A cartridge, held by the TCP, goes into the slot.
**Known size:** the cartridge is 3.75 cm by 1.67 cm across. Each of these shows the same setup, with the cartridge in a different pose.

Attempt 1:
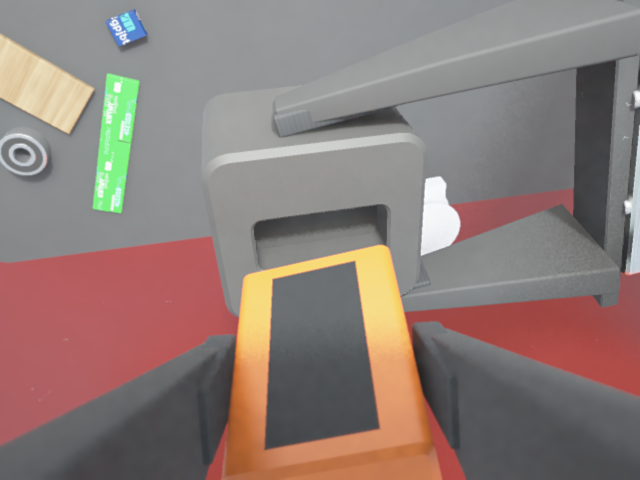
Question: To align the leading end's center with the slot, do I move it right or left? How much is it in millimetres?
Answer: Right, 3.6 mm
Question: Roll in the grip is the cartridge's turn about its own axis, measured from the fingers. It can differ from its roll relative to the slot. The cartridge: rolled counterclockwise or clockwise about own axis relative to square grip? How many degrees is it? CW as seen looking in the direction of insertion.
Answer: Counterclockwise, 12 degrees
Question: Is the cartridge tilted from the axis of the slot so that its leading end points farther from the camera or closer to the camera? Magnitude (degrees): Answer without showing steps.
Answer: Closer, 1 degree
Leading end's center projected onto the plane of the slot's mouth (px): [310, 242]
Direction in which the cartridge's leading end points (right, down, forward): [-0.04, -0.61, 0.79]

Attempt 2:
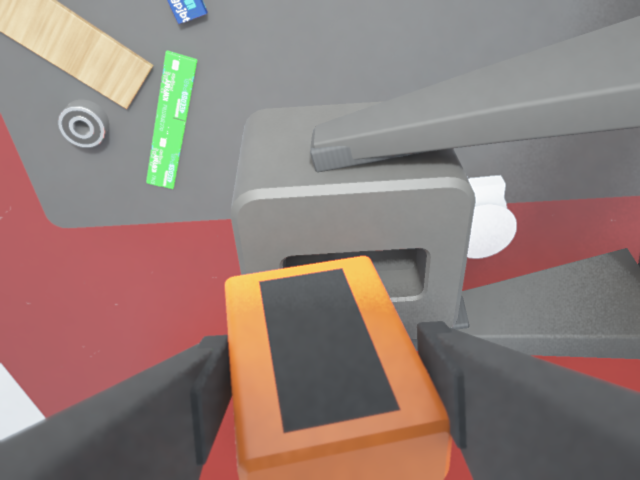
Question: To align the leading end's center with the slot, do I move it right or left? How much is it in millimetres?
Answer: Right, 14.7 mm
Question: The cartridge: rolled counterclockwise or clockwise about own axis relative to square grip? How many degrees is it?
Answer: 0 degrees
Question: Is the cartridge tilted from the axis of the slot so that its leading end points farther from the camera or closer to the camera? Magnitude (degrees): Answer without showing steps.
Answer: Farther, 6 degrees
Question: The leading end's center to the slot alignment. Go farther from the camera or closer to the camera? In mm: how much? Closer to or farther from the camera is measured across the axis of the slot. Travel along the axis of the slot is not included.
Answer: Farther, 2.2 mm
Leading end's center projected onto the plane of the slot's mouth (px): [300, 277]
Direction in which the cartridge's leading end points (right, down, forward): [-0.19, -0.50, 0.84]

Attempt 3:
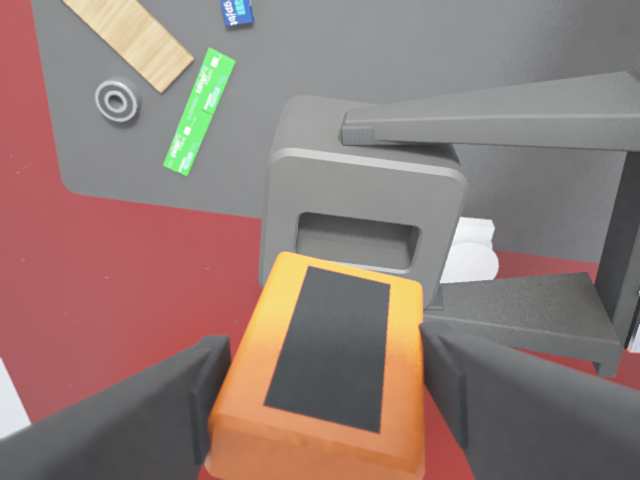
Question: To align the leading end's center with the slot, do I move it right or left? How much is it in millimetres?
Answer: Right, 3.1 mm
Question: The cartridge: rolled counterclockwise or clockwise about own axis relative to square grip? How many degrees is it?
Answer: Clockwise, 13 degrees
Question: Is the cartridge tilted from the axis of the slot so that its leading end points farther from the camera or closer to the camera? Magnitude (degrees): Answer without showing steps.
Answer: Farther, 4 degrees
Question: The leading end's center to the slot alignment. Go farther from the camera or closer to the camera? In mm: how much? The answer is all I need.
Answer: Farther, 7.5 mm
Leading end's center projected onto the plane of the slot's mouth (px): [346, 223]
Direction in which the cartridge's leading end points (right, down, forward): [0.15, -0.50, 0.85]

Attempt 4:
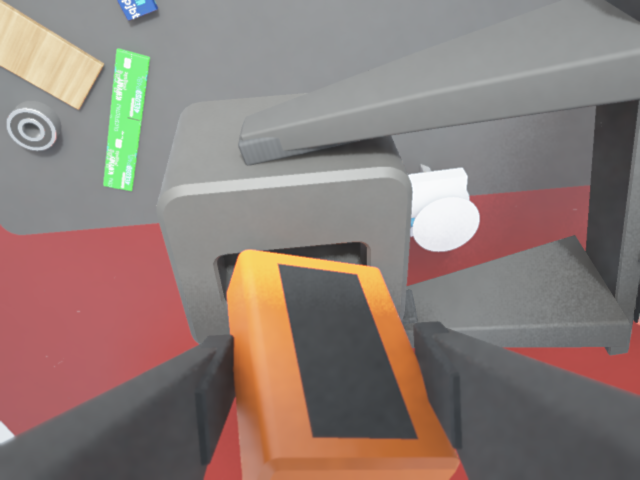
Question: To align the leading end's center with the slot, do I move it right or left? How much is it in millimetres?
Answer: Left, 2.4 mm
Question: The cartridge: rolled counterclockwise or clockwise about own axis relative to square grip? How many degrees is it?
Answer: Clockwise, 22 degrees
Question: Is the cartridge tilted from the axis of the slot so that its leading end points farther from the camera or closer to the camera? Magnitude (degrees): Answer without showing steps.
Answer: Closer, 1 degree
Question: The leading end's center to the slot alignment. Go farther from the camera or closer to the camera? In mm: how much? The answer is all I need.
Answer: 0.0 mm
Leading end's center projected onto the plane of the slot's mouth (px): [303, 275]
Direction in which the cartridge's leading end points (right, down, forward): [-0.19, -0.62, 0.76]

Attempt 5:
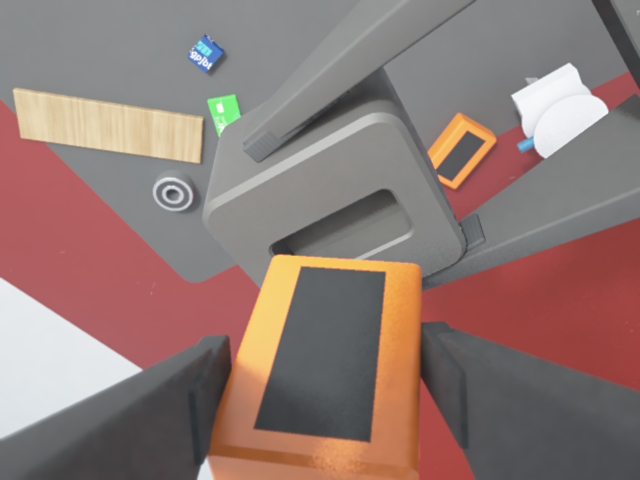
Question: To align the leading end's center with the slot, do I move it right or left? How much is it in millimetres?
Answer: 0.0 mm
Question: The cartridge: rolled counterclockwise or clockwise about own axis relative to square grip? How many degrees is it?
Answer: 0 degrees
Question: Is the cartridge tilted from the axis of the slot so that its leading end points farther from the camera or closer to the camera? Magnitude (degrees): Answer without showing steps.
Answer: Farther, 2 degrees
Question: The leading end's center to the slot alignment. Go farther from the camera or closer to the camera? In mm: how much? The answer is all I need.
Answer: 0.0 mm
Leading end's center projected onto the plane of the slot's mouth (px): [341, 240]
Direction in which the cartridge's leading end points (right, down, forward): [0.16, -0.60, 0.79]

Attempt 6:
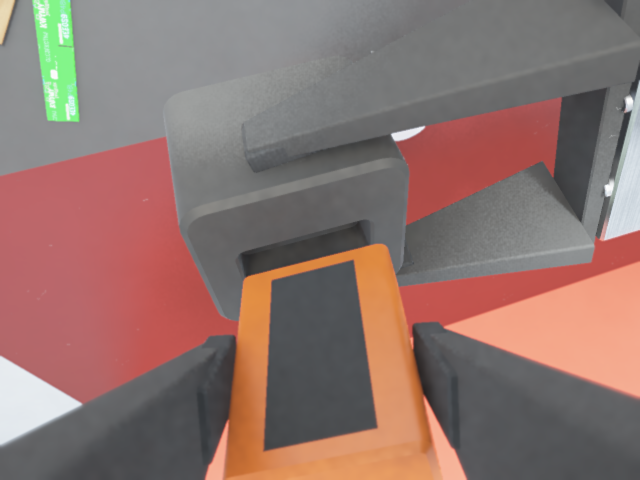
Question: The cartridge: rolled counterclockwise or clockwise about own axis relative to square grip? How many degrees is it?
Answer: Counterclockwise, 14 degrees
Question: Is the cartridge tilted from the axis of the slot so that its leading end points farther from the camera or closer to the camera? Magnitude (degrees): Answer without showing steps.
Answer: Farther, 17 degrees
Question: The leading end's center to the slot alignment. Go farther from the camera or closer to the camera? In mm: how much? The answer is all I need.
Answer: Farther, 8.3 mm
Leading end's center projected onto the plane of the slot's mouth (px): [306, 237]
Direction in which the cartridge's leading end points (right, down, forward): [-0.04, -0.61, 0.79]

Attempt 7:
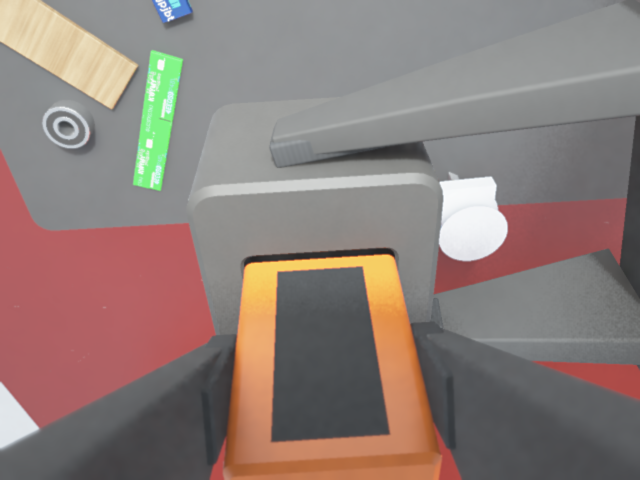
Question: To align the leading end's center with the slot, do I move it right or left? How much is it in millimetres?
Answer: 0.0 mm
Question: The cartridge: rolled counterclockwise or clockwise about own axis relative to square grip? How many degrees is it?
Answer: 0 degrees
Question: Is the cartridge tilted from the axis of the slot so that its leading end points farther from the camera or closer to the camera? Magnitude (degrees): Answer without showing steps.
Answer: 0 degrees
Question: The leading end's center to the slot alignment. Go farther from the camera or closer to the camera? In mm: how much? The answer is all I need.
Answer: 0.0 mm
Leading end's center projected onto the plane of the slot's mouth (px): [320, 280]
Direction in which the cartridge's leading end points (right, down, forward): [-0.04, -0.61, 0.79]

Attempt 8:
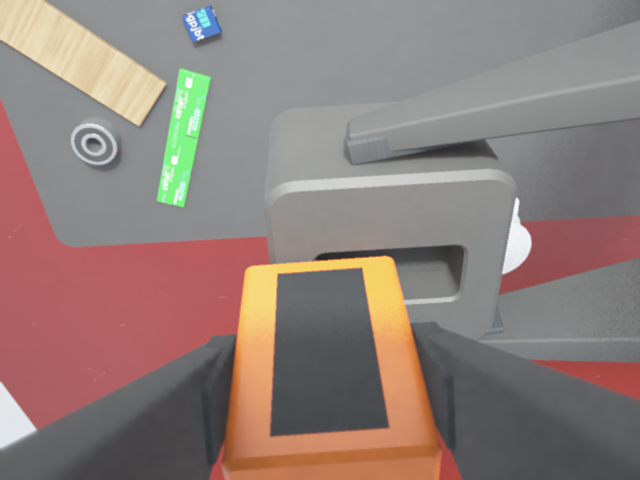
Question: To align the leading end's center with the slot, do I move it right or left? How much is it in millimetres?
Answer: Right, 17.8 mm
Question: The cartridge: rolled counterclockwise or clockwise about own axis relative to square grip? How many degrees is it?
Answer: Counterclockwise, 1 degree
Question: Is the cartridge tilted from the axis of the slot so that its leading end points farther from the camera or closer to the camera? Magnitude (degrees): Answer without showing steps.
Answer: 0 degrees
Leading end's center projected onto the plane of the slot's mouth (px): [320, 282]
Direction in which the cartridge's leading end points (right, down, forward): [-0.04, -0.57, 0.82]
